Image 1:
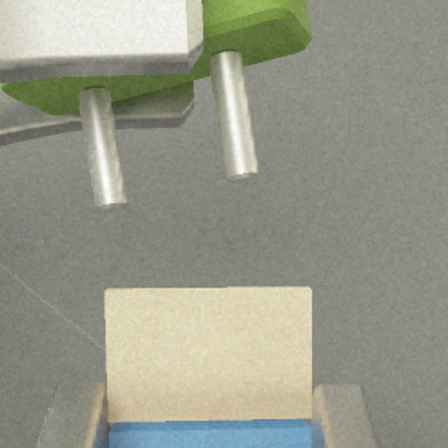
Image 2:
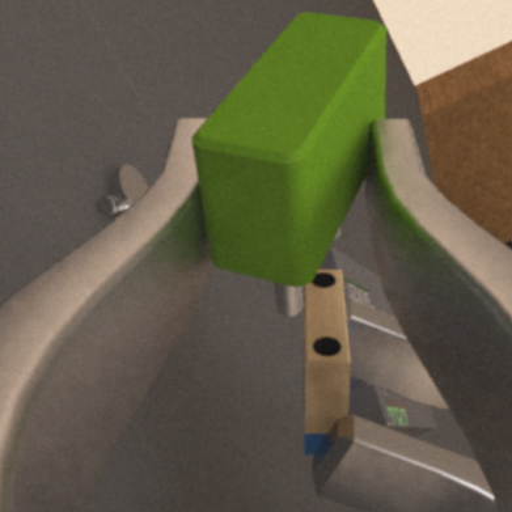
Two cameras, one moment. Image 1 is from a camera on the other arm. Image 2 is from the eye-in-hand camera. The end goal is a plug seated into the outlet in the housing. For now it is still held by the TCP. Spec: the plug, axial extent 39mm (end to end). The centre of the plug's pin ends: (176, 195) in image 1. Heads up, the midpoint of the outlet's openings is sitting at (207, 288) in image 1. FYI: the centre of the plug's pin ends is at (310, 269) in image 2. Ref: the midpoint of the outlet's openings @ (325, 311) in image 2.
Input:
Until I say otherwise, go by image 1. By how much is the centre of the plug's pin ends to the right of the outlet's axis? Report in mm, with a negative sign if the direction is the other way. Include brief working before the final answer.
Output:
Tip at (176, 195), outlet at (207, 288)
Gap along the axis ≈ 12.4 mm
Pushed straight in, it lands at (178, 290)
Its miss has a component of 29.3 px to the left
Scale that way ≈ 7.46 px/mm
Offset = 29.3 / 7.46 = 3.9 mm
Final answer: -3.9
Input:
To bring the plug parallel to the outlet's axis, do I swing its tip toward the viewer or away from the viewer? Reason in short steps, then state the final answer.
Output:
Tip at (176, 195)
10 mm back along its center line: (164, 119)
If it were straight, that would be at (174, 117)
The difference has a component of 0.9 px away from the viewer
At about 1.68 px/mm, that's 0.9 / 1.68 = 0.5 mm
Its rear end leans asin(0.5 / 10) = 3° that way, so its tip points toward the viewer
Final answer: away
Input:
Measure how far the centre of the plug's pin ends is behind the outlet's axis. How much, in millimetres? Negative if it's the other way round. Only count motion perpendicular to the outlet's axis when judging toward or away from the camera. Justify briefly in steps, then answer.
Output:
Image 1: tip at (176, 195), outlet at (207, 288)
Image 2: tip at (310, 269), outlet at (325, 311)
Let g be the gap along the axis, d the offset away from image 1's camera, and s the offset to the right in image 1
s ≈ -3.9 mm
In image 1 it looks 12.3 mm out along the axis: 1.0 g - 0.04 d = 12.3
In image 2 it looks -2.8 mm across the axis (right is positive): -1.0 d - 0.02 s = -2.8
Solving: g = 12.4 mm, d = 2.9 mm
Final answer: 2.9
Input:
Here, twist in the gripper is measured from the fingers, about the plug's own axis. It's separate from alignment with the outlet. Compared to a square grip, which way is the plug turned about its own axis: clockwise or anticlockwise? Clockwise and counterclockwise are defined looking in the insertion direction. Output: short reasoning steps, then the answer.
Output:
Across its tip, its midline runs from (98, 213) to (258, 177)
Square in the fingers, that would run from (90, 208) to (261, 183)
So it's rolled about 22° clockwise
Final answer: clockwise
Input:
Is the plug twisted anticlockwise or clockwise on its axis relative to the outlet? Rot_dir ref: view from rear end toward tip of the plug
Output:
clockwise
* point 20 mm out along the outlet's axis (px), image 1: (205, 132)
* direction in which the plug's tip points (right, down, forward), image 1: [0.15, 0.98, 0.09]
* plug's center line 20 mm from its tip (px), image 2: (304, 179)
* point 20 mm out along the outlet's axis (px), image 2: (327, 221)
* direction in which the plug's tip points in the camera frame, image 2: [0.05, 0.81, 0.59]
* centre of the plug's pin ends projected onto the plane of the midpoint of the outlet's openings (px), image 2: (309, 325)
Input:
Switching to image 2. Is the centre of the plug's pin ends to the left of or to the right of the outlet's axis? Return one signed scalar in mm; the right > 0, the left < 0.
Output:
-2.8
